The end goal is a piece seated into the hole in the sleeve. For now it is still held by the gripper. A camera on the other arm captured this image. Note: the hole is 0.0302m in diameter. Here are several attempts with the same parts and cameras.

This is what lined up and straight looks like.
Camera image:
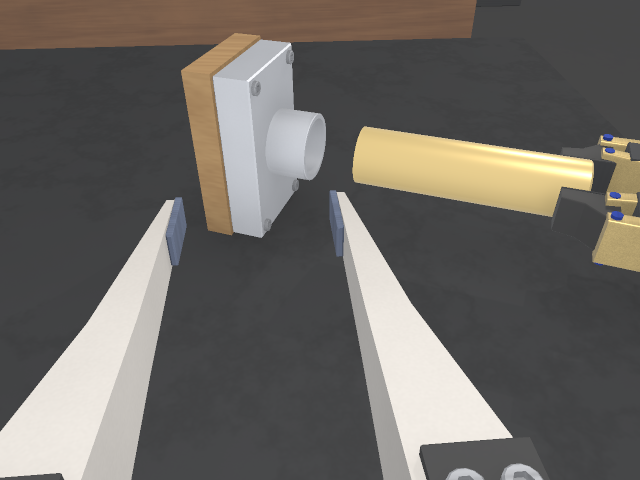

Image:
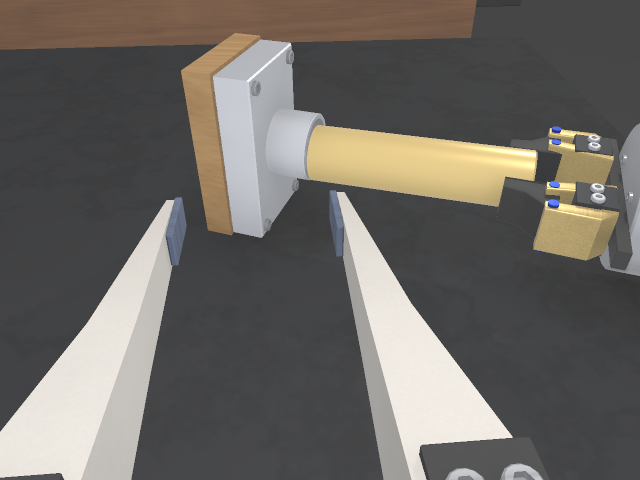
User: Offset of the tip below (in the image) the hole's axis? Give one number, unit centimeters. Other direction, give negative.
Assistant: 0.3

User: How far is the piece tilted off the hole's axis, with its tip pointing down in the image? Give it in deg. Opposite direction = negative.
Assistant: 2

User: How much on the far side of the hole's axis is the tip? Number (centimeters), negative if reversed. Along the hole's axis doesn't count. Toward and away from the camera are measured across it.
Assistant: -0.1

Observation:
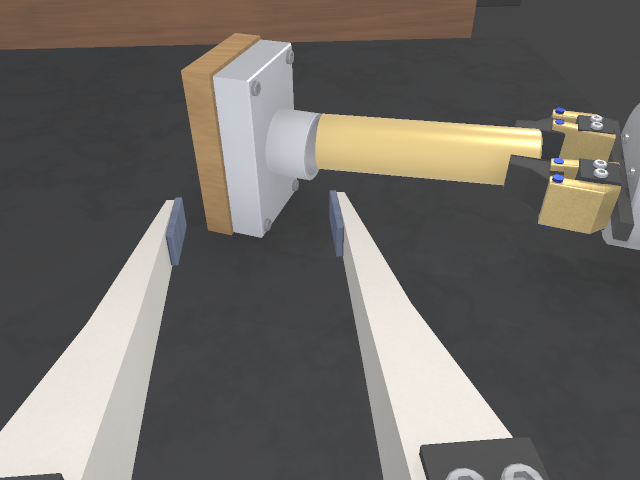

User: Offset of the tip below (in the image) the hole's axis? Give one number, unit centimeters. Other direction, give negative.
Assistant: -0.4

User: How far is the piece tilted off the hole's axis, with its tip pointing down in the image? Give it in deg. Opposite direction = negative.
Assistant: 4

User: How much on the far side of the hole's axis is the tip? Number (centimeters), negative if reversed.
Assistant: 0.3

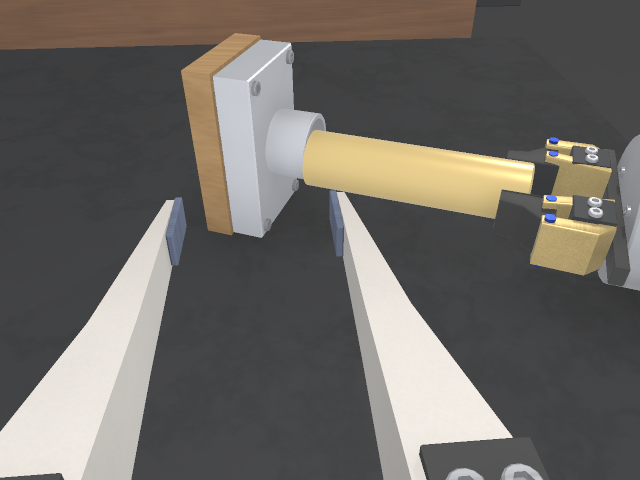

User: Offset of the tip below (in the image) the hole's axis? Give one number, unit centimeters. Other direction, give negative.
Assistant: 0.6

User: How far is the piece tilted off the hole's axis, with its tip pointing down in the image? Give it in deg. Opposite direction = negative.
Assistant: 0

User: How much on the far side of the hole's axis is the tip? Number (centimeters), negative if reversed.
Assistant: -0.3

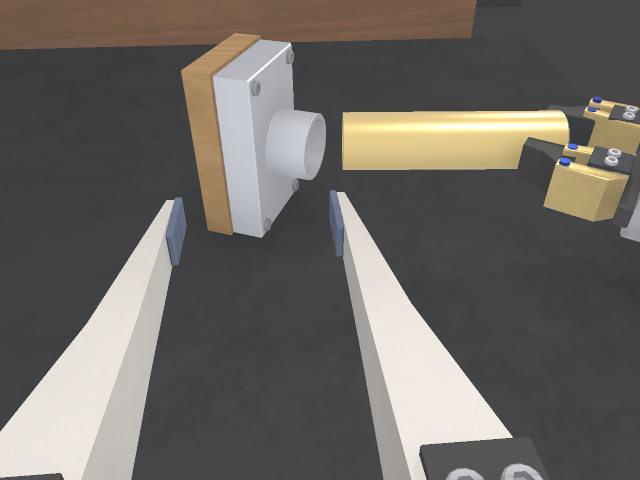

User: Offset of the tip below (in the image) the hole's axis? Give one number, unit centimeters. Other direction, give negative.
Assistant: -0.5

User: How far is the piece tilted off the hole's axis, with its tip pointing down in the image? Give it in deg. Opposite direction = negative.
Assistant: 9

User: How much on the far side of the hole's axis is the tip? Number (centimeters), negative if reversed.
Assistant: -0.7

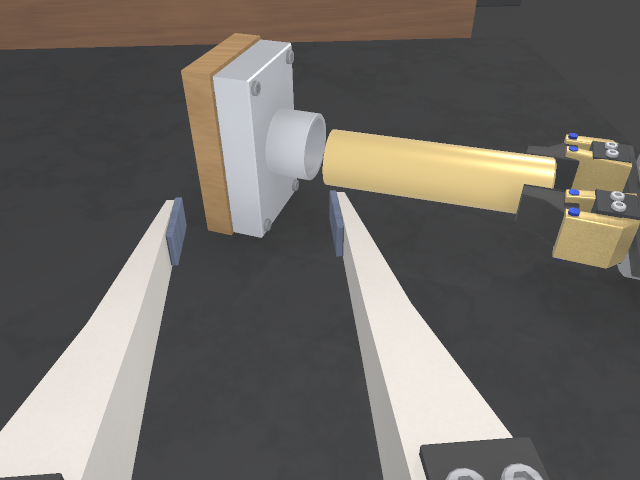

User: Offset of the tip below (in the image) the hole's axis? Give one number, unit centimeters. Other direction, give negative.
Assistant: 0.4

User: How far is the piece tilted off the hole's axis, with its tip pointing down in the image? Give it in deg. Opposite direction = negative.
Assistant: 1

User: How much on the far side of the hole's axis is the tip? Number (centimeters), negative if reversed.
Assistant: -0.2
